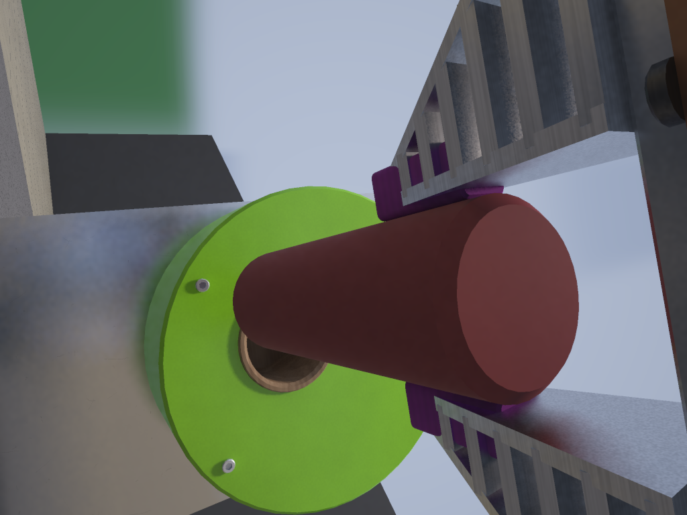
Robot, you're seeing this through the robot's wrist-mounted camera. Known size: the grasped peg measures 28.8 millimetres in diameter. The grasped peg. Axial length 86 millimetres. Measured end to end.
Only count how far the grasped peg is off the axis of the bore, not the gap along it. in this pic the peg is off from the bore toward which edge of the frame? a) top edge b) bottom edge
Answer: a
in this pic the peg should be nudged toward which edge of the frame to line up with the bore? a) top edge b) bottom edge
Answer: b
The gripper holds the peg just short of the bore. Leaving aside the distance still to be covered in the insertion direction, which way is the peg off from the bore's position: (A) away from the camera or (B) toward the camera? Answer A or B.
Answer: B
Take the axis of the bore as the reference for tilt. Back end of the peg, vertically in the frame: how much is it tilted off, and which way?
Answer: 2.3°, up
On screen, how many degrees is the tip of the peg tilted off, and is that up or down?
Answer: 2.3°, down
